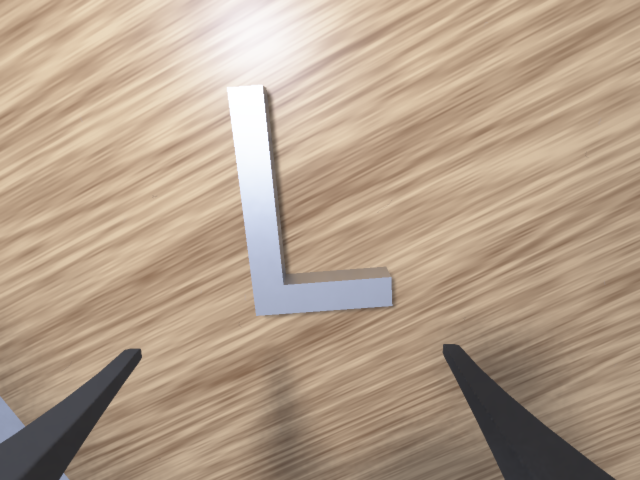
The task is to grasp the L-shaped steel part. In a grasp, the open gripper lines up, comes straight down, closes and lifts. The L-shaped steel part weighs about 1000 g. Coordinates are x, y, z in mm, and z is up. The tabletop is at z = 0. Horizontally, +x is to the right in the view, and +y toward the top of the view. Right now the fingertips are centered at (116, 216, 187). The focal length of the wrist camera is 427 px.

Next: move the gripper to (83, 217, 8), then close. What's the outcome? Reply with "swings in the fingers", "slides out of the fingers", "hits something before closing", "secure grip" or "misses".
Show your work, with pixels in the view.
Open fingertips: (192, 227) and (331, 225)
Their height above the table: 8 mm
Way in: clear.
The fingers overlap it by 16 mm from their tips.
Width at the pads: 23 mm
Once gripped, the pads press on it head-on.
Weight: about 1000 g
Center of mass: (287, 234), 17 mm horizontally from the middle of where it's gripped
The pads can hold that.
Answer: secure grip
